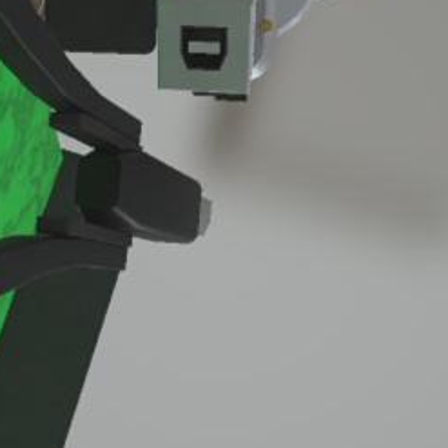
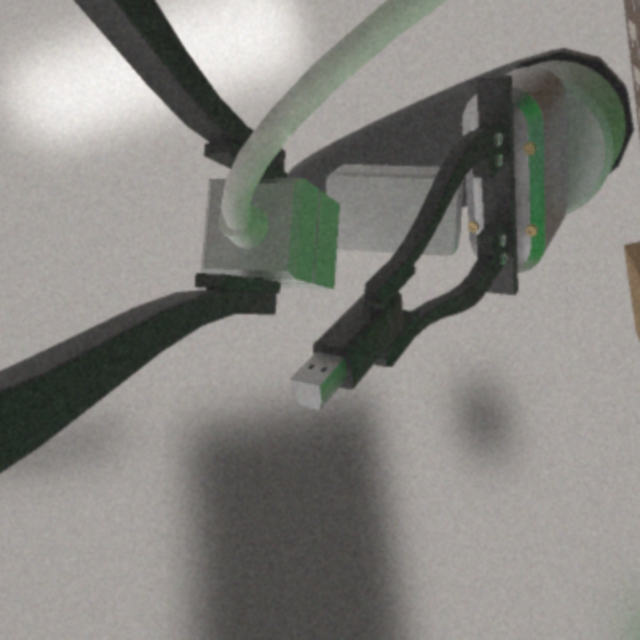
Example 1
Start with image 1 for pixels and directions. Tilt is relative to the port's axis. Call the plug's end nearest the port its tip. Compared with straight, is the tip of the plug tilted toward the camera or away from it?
The tip is tilted 28° away from the camera.
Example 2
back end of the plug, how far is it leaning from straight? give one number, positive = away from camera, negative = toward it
-28°
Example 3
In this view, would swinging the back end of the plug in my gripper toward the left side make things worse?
Yes
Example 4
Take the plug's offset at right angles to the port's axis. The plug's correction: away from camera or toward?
Toward the camera.
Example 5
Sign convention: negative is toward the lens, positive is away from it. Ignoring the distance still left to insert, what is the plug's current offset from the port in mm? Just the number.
31.4
